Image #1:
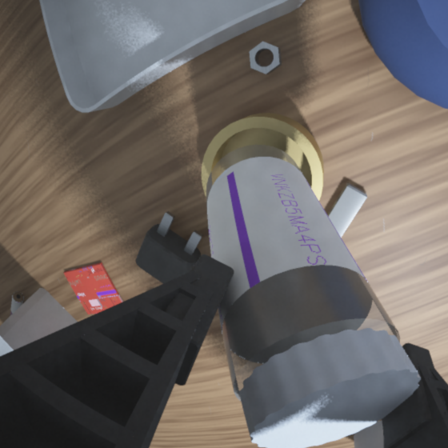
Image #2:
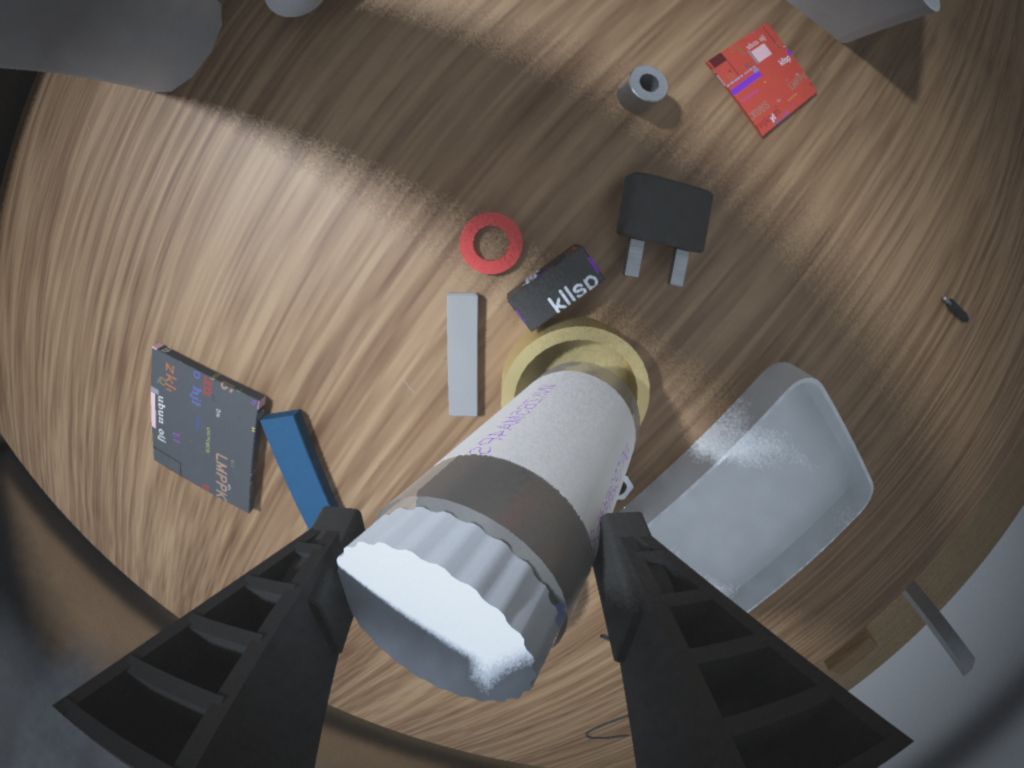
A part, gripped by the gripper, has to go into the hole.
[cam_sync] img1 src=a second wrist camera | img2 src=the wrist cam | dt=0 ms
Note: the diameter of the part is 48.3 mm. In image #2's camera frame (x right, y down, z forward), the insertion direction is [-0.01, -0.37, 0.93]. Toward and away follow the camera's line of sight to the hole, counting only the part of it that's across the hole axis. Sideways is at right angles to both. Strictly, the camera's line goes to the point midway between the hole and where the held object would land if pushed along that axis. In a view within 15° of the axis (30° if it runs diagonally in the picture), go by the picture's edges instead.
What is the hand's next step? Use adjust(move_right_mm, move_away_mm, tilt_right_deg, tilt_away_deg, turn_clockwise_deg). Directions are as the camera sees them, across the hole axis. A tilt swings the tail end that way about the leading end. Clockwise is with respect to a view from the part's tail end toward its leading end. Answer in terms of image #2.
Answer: adjust(0.3, -0.3, 21, 12, 0)
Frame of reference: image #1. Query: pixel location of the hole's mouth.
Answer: (260, 179)
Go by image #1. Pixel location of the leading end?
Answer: (254, 188)
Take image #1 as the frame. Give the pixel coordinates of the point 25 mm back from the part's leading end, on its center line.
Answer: (263, 216)
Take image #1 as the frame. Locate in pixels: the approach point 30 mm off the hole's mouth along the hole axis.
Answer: (246, 198)
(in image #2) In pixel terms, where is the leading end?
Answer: (582, 416)
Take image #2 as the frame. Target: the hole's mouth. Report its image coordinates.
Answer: (577, 400)
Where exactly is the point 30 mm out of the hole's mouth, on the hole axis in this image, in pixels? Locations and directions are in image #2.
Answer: (589, 432)
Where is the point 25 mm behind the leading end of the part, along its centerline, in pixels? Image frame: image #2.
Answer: (565, 442)
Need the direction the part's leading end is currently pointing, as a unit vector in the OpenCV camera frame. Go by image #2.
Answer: [0.40, -0.30, 0.87]
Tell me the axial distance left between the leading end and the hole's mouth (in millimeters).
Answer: 15.6
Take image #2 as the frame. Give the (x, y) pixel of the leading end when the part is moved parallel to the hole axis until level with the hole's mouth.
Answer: (576, 401)
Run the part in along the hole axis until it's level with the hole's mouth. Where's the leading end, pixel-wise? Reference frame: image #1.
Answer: (260, 179)
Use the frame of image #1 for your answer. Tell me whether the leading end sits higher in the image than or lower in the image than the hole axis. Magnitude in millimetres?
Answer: 0.3 mm higher
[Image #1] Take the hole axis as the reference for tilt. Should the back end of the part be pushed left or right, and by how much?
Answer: Left, 20°
